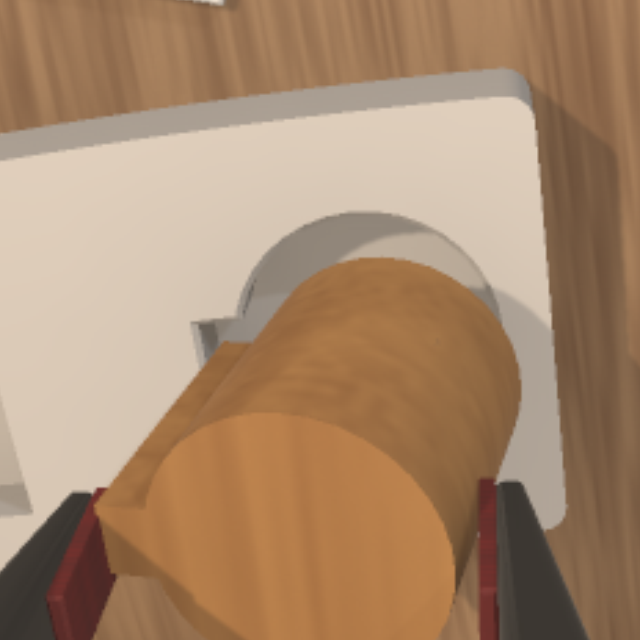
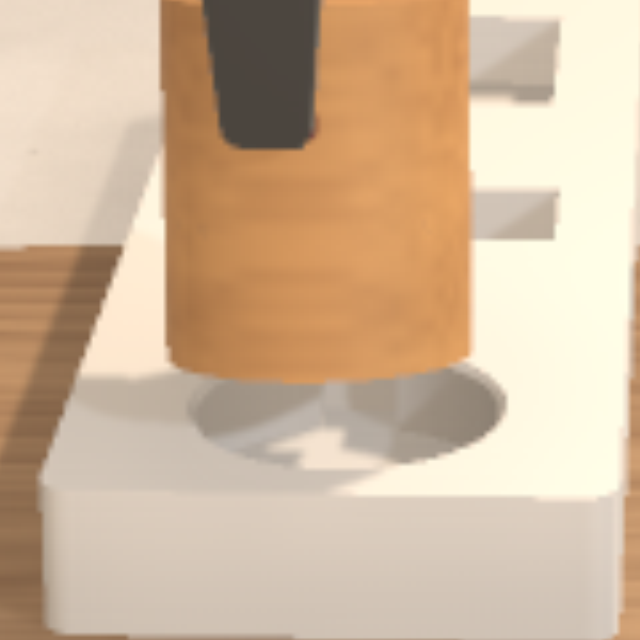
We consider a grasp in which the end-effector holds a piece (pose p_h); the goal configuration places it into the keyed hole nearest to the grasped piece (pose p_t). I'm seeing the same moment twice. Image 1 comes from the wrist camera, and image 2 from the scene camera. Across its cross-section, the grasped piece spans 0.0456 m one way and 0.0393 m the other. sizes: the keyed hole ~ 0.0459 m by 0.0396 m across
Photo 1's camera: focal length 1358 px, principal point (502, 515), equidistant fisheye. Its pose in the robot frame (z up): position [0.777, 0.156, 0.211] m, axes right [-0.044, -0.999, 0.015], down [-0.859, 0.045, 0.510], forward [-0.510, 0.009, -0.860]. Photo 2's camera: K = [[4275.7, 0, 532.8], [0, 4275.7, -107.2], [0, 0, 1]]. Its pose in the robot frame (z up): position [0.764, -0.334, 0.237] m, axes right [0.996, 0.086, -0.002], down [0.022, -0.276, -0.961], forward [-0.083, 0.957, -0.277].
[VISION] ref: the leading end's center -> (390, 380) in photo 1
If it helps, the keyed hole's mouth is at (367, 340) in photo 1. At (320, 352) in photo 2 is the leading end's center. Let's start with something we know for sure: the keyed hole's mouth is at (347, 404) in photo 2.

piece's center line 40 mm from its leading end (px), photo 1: (311, 527)
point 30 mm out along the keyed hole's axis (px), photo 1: (351, 430)
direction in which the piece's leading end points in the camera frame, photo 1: [0.18, -0.53, 0.83]
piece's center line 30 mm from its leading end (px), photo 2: (316, 120)
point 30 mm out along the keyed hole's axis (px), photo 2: (344, 186)
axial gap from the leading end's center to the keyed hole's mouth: 9 mm
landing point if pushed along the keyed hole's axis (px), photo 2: (321, 415)
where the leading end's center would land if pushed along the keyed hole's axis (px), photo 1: (394, 356)

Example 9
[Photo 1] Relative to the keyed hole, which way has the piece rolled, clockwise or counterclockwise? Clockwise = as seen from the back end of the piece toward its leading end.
clockwise

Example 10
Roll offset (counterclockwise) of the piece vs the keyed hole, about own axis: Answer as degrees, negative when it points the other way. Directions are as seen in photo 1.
-4

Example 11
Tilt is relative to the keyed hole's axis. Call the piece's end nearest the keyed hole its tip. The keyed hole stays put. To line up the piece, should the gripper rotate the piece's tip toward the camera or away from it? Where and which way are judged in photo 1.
Rotate the tip 4° away from the camera.

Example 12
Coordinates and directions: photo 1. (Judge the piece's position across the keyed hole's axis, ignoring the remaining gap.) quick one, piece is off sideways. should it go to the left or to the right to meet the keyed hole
to the left

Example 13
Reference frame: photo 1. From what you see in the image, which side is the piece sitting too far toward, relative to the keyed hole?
The right

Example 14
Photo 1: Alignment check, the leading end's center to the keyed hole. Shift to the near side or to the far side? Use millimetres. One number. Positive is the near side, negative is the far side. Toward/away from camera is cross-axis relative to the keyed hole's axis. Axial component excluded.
2
